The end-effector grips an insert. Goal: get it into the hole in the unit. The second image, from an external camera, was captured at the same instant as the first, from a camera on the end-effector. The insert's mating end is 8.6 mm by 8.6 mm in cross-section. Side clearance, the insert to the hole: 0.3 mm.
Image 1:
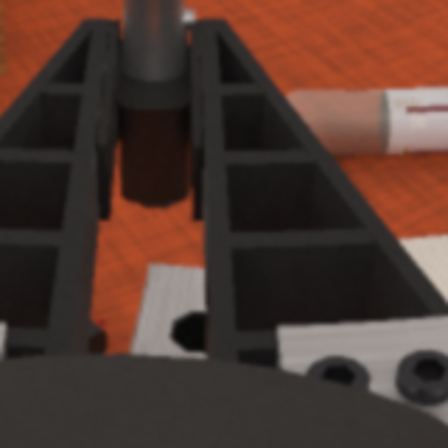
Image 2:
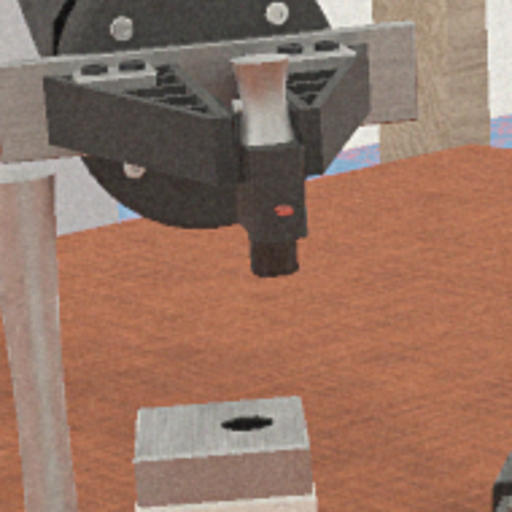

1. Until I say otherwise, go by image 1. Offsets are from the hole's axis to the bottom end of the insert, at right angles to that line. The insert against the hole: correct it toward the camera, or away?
toward the camera
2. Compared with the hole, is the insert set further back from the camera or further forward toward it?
Further back
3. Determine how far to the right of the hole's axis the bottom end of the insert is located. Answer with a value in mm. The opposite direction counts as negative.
-7.0
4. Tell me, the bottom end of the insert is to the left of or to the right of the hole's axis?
Left
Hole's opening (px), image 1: (200, 331)
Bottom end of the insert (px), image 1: (156, 192)
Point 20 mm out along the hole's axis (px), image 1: (201, 248)
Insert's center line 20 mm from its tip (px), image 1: (155, 86)
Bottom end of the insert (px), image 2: (274, 272)
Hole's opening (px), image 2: (247, 423)
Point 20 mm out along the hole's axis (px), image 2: (239, 323)
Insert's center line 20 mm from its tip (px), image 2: (267, 166)
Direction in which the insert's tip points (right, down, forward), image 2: [0.09, 0.94, 0.34]
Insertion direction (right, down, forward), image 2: [0.09, 0.94, 0.34]
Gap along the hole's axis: 29.6 mm
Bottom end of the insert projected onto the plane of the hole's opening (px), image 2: (285, 422)
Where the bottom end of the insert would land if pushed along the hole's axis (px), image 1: (158, 320)
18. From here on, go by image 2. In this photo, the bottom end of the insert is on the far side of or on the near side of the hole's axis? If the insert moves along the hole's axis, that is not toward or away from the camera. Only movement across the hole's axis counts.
Near side
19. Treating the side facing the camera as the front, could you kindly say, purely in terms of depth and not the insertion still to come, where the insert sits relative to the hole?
In front of it
